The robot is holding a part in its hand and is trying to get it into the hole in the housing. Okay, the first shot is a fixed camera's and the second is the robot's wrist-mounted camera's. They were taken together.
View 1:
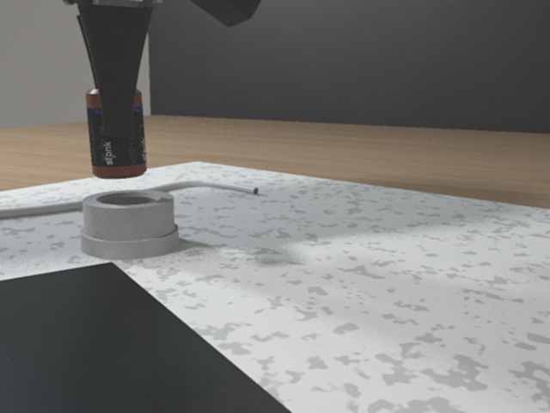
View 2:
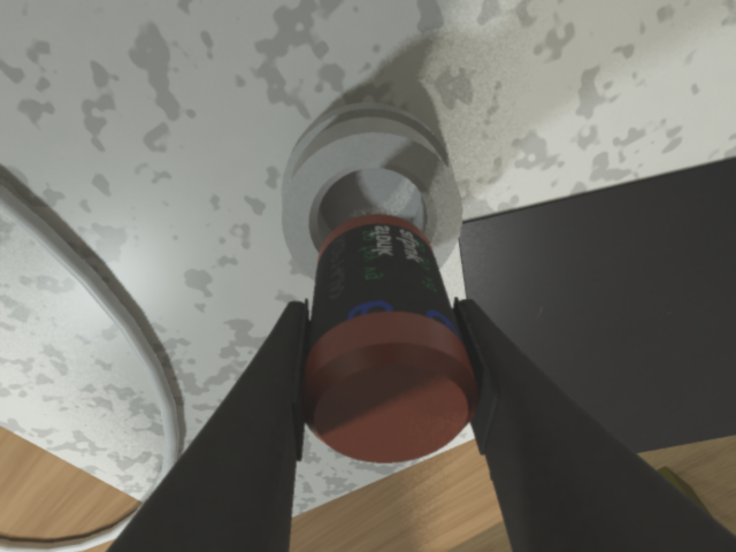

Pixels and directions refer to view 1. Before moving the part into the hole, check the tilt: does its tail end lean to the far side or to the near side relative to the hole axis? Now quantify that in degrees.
1° to the far side
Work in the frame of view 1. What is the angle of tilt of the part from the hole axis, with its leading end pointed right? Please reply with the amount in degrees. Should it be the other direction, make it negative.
2
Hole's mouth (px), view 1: (129, 198)
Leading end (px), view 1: (120, 175)
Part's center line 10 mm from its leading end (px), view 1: (118, 155)
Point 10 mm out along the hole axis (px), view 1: (128, 178)
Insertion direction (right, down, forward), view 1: [-0.02, 0.97, 0.22]
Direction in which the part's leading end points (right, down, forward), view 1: [0.02, 0.98, 0.22]
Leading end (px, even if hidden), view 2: (375, 262)
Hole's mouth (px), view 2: (373, 225)
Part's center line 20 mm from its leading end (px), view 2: (381, 318)
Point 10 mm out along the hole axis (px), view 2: (375, 244)
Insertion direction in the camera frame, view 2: [-0.05, -0.53, 0.84]
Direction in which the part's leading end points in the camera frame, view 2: [-0.04, -0.56, 0.83]
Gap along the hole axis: 11.7 mm
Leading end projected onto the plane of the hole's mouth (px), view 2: (372, 238)
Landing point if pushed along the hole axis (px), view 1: (121, 198)
